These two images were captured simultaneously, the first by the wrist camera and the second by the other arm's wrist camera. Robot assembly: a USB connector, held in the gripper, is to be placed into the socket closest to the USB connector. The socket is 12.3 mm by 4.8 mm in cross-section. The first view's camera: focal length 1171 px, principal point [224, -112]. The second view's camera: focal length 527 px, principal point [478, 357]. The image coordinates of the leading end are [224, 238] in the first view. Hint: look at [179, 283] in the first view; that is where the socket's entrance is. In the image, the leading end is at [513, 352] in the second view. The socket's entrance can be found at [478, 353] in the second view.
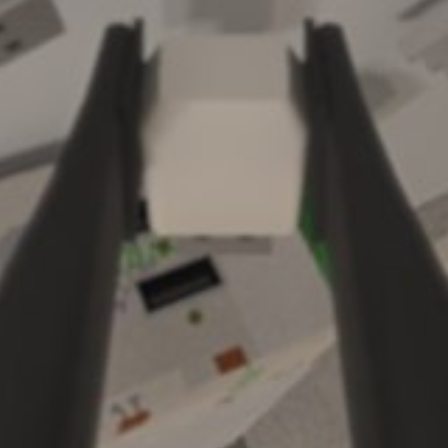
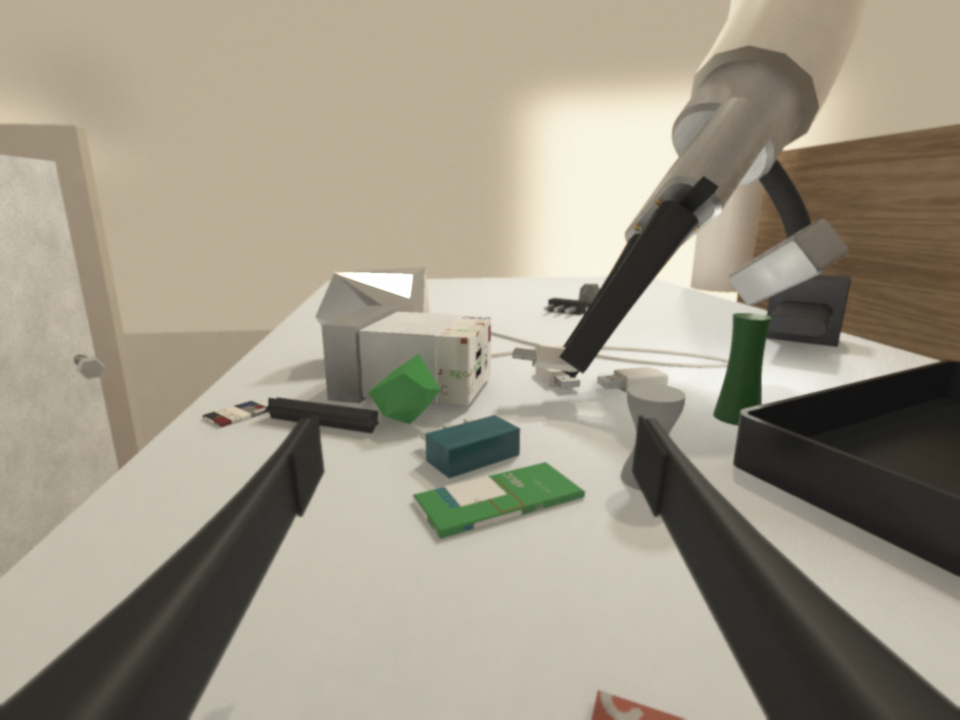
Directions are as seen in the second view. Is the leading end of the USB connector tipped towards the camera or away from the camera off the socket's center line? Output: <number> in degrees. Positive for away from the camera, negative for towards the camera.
-15.9
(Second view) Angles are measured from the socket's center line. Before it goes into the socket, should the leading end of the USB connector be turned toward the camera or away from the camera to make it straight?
away
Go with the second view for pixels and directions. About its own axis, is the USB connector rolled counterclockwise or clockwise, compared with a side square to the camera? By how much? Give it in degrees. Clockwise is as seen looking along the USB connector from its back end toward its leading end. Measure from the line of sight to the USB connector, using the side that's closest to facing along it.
11.1° clockwise
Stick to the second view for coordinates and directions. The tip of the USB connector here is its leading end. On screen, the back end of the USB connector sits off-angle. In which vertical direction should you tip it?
Up
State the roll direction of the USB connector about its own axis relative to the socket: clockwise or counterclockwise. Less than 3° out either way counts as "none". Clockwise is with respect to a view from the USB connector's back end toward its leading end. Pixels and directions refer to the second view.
clockwise
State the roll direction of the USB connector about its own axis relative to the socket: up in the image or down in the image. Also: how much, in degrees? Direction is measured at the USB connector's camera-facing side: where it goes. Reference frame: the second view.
26.8° up
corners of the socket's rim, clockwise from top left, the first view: [133, 282], [209, 253], [223, 284], [147, 314]
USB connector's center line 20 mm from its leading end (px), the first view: [224, 164]
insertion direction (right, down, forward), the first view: [-0.28, 0.62, 0.73]
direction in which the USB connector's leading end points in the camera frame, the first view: [0.00, 0.65, 0.76]
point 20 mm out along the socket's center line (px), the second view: [513, 356]
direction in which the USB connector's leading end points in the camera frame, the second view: [-0.99, -0.13, -0.05]
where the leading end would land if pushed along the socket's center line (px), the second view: [478, 350]
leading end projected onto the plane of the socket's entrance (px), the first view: [183, 295]
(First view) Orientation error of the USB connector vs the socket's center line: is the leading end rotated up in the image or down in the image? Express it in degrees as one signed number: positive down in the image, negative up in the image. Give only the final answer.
+0.6
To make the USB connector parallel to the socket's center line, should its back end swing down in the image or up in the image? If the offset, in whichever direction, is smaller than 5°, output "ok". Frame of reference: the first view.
ok
